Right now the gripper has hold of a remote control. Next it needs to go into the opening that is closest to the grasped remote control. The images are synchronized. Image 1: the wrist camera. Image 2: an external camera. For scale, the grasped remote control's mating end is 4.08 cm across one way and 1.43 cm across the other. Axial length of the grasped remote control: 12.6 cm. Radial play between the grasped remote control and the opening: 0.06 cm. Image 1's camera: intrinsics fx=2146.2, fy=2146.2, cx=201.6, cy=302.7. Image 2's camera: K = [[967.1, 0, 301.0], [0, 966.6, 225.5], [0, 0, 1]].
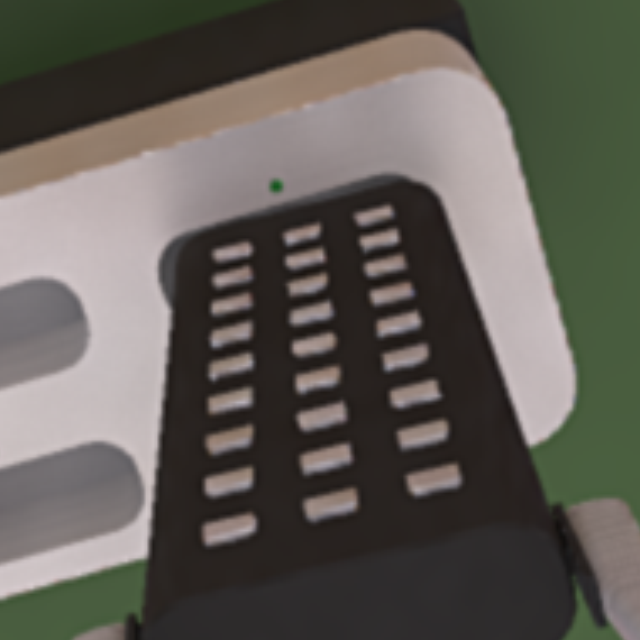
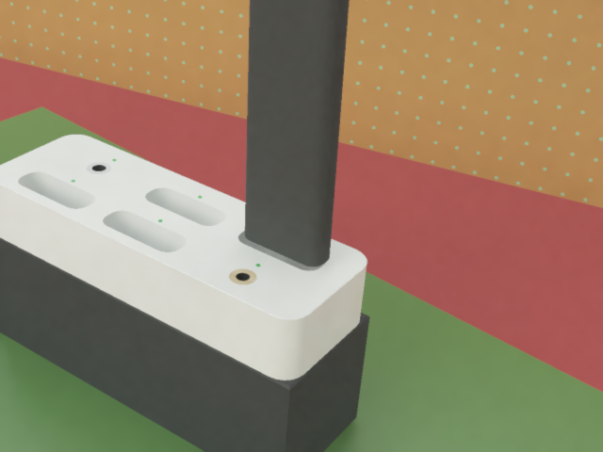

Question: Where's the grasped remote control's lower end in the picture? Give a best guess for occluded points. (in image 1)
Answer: (312, 249)

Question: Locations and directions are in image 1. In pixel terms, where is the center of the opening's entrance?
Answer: (296, 251)

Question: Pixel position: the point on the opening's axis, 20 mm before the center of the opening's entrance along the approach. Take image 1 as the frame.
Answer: (303, 290)

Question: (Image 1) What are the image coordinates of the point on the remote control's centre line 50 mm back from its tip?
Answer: (325, 361)

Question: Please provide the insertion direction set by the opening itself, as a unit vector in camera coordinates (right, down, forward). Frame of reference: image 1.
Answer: [-0.01, -0.30, 0.95]

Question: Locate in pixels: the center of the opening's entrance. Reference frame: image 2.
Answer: (281, 248)

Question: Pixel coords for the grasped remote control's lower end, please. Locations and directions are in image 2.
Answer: (286, 246)

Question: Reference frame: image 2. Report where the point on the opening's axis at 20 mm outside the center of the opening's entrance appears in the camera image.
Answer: (284, 209)

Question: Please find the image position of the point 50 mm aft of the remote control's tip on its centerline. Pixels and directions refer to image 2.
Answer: (291, 142)

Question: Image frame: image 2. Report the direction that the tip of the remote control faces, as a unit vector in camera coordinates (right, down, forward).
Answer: [-0.05, 0.85, 0.52]

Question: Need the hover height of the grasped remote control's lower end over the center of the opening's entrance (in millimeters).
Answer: 2.1 mm

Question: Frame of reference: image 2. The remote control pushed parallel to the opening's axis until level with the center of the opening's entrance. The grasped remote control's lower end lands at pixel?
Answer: (286, 250)

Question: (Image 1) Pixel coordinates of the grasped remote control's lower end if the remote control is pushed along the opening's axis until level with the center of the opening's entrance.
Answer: (311, 246)

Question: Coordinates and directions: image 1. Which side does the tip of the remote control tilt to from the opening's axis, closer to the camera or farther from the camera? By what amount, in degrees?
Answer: closer, 0.1 deg

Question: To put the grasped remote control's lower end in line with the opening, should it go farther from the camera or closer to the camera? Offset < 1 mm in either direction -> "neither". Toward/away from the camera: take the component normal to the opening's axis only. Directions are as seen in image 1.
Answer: neither

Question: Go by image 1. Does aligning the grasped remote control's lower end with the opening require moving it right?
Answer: no

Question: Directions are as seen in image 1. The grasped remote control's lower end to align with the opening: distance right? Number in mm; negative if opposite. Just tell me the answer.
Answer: -2.4

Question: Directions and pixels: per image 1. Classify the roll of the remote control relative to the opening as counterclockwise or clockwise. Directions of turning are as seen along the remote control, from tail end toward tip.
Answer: clockwise

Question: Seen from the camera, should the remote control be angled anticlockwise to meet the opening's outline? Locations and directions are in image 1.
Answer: Yes

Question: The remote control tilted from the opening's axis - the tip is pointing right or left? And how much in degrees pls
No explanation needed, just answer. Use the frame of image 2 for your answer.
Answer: right, 1.2 deg
